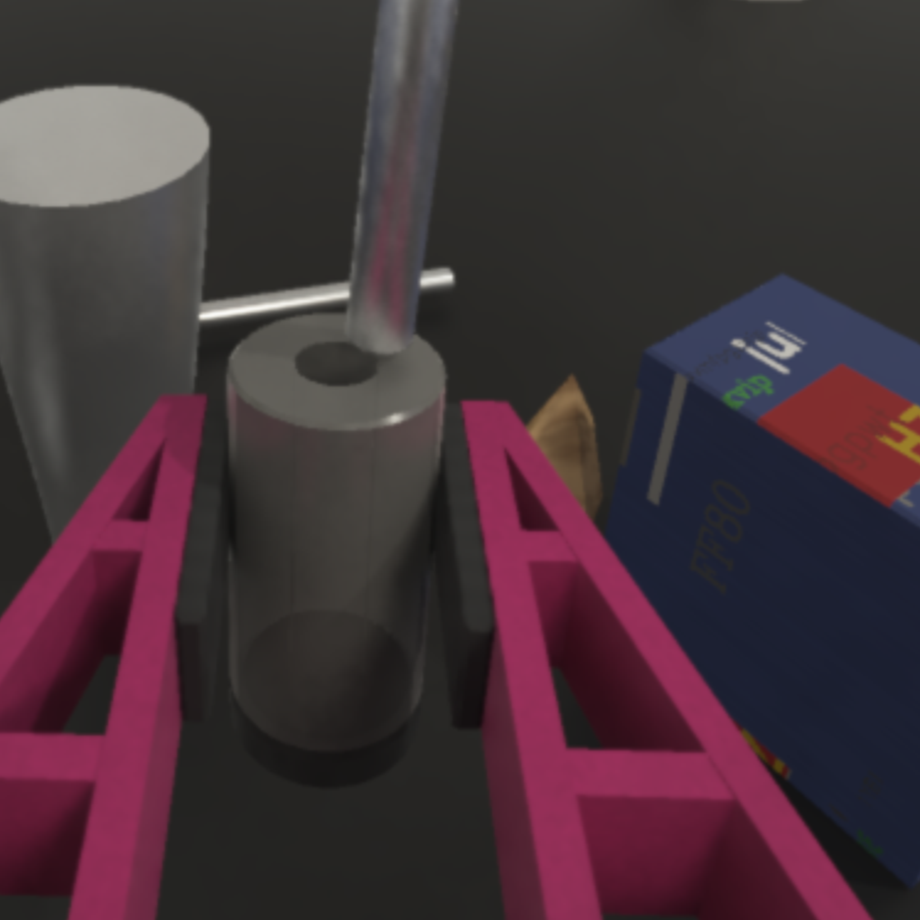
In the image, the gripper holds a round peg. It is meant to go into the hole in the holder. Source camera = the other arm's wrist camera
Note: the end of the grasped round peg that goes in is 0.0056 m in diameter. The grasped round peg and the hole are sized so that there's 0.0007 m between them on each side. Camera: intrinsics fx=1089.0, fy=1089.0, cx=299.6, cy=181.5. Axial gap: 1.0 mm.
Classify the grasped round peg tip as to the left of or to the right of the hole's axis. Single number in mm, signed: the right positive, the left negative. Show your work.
Tip at [378, 342], hole at [336, 363]
Gap along the axis ≈ 1.0 mm
Pushed straight in, it lands at [377, 352]
Its miss has a component of 40.3 px to the right
Scale that way ≈ 12.08 px/mm
Offset = 40.3 / 12.08 = 3.3 mm
Final answer: 3.3

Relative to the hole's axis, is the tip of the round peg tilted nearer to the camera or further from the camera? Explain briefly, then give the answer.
Tip at [378, 342]
20 mm back along its center line: [404, 120]
If it were straight, that would be at [389, 113]
The difference has a component of 5.6 px nearer to the camera
At about 4.08 px/mm, that's 5.6 / 4.08 = 1.4 mm
Its tail end leans asin(1.4 / 20) = 4° that way, so its tip points further from the camera
Final answer: Further

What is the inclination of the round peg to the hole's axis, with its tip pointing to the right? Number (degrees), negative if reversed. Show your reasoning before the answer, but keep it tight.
Tip at [378, 342]
20 mm back along its center line: [404, 120]
If it were straight, that would be at [389, 113]
The difference has a component of 15.0 px to the right
At about 13.2 px/mm, that's 15.0 / 13.2 = 1.1 mm
Its tail end leans asin(1.1 / 20) = 3° that way, so its tip points to the left
Final answer: -3

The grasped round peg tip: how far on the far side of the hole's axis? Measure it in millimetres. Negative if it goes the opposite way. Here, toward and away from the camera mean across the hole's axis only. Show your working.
Tip at [378, 342], hole at [336, 363]
Gap along the axis ≈ 1.0 mm
Pushed straight in, it lands at [377, 352]
Its miss has a component of 13.1 px further from the camera
Scale that way ≈ 6.22 px/mm
Offset = 13.1 / 6.22 = 2.1 mm
Final answer: 2.1

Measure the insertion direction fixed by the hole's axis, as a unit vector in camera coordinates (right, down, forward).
[-0.02, 0.93, 0.37]

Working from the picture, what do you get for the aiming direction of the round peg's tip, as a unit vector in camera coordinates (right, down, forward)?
[-0.07, 0.90, 0.43]
